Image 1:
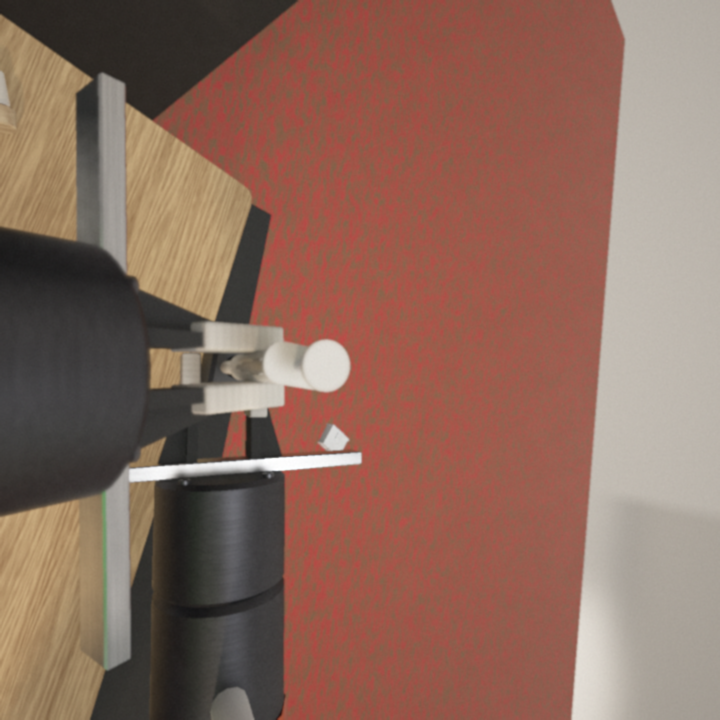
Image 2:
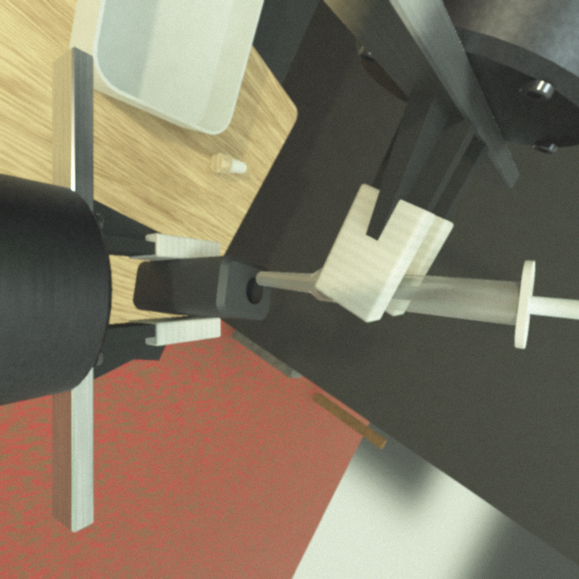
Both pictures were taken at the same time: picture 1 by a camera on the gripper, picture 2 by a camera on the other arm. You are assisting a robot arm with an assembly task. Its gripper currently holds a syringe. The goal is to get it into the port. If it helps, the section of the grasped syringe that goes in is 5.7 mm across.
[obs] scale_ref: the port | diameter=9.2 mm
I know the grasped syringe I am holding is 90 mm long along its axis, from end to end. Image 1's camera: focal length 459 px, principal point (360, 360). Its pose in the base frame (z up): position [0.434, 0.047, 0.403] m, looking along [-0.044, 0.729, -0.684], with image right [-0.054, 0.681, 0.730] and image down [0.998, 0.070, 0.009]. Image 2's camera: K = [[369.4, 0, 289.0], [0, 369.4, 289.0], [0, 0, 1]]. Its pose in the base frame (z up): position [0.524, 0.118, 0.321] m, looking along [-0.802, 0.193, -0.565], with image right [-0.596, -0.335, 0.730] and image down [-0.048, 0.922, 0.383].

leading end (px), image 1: (226, 367)
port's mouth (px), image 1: (236, 366)
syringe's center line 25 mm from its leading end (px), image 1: (244, 367)
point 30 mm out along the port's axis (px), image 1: (251, 362)
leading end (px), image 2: (260, 278)
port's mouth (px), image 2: (254, 290)
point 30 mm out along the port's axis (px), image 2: (334, 291)
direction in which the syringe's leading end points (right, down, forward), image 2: [-0.80, -0.09, 0.59]
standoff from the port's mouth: 2.8 mm
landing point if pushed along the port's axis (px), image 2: (254, 278)
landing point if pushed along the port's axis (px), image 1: (225, 367)

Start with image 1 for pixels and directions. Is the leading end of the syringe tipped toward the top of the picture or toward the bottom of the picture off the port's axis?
up

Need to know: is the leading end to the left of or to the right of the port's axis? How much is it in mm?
4.1 mm left

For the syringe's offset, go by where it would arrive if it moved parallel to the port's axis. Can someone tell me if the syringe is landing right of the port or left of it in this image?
It's landing left of it.

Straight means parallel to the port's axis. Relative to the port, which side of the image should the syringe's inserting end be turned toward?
Right

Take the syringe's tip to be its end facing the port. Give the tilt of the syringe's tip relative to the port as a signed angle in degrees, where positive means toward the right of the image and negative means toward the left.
-5°

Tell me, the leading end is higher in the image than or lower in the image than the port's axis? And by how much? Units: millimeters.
0.4 mm lower

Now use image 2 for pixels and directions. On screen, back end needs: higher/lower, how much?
Higher, 5°

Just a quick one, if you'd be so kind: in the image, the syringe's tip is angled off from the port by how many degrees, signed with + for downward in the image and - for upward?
-5°

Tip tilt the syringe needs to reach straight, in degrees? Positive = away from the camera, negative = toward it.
-2°

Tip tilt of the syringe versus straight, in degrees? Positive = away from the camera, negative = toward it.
+2°
